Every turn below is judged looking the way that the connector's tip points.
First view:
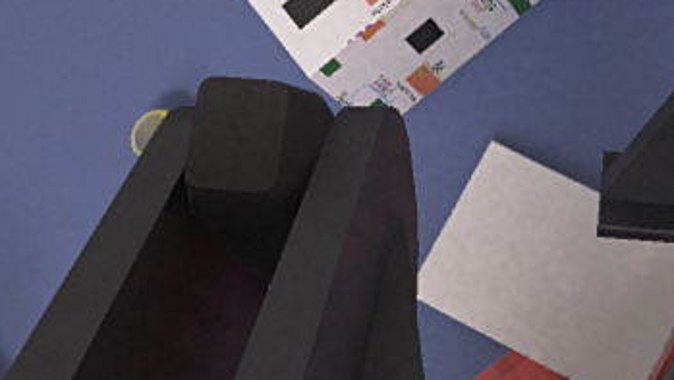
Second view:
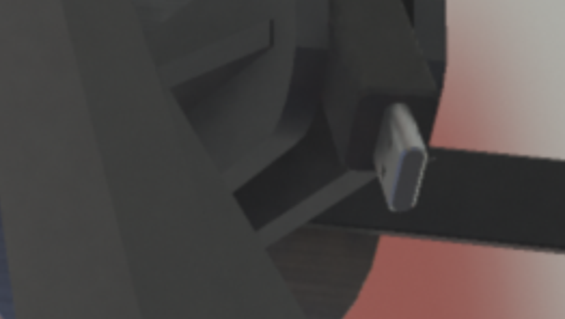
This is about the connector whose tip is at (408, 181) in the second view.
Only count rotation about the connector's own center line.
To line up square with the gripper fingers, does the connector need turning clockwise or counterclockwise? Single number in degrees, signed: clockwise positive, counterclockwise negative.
-4.6
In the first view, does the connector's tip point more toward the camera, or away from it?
away
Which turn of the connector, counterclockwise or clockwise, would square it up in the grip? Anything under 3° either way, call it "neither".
counterclockwise
